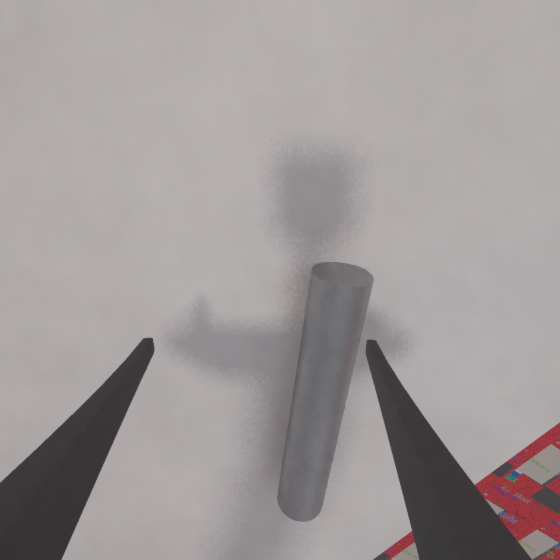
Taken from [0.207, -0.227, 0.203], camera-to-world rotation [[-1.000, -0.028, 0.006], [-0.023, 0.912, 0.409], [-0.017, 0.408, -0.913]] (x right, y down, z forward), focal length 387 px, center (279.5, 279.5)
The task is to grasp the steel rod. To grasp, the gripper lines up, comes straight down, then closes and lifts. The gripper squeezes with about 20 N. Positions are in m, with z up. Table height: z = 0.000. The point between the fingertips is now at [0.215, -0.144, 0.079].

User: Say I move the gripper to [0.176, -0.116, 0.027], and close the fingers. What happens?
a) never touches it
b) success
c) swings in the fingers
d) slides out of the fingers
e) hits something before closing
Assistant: d

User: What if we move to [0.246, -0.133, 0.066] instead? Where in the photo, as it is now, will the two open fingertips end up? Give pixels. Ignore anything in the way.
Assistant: [93, 344] and [283, 346]

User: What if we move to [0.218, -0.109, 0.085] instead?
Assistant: [152, 425] and [352, 427]

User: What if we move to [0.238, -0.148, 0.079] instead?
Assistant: [92, 333] and [306, 334]

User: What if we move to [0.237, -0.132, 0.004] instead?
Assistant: [159, 287] and [300, 288]
